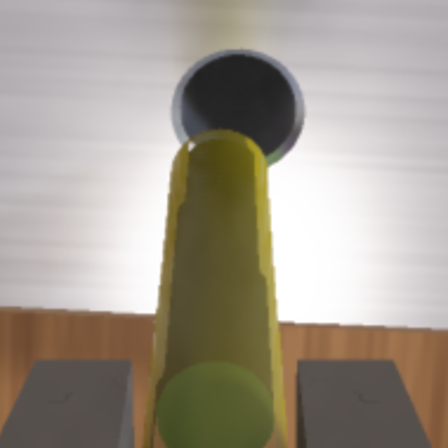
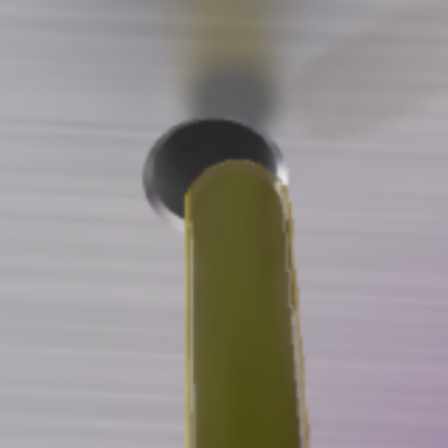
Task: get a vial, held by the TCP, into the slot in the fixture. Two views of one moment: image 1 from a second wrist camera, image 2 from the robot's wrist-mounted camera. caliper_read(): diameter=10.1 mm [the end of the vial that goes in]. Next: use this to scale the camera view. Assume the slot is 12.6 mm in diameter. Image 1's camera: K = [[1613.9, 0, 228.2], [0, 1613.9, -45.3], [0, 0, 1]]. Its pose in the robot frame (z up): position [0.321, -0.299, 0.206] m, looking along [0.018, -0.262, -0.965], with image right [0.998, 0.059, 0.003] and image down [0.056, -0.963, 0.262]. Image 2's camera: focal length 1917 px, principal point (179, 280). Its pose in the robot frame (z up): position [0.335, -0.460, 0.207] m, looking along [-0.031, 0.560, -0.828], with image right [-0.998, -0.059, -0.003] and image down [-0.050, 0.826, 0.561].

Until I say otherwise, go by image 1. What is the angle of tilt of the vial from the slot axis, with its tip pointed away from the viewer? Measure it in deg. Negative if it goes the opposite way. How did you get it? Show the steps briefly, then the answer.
If it were straight, the vial would be seen about 23° from end-on
It's seen about 20° from end-on
Its back end leans 23 - 20 = 3° toward the viewer, so its tip points away from the viewer
=> 3
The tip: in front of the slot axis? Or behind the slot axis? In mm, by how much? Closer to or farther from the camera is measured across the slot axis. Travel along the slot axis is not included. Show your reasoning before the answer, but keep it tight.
Image 1: tip at (219, 172), slot at (238, 112)
Image 2: tip at (237, 200), slot at (214, 178)
Let g be the gap along the axis, d the offset away from image 1's camera, and s the offset to the right in image 1
s ≈ -2.0 mm
In image 1 it looks 6.1 mm out along the axis: 0.35 g + 0.93 d + 0.02 s = 6.1
In image 2 it looks 2.1 mm out along the axis: 0.52 g - 0.86 d - 0.02 s = 2.1
Solving: g = 9.2 mm, d = 3.2 mm
=> behind, 3.2 mm
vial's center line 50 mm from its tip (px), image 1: (215, 412)
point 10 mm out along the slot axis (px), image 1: (238, 147)
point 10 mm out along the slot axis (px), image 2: (216, 232)
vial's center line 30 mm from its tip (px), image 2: (245, 406)
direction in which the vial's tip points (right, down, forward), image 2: [0.00, -0.60, 0.80]
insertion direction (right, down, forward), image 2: [0.00, -0.56, 0.83]
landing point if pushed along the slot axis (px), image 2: (235, 151)
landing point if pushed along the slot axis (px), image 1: (219, 139)
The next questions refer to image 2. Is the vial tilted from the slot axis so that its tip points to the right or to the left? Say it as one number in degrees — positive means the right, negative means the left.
0
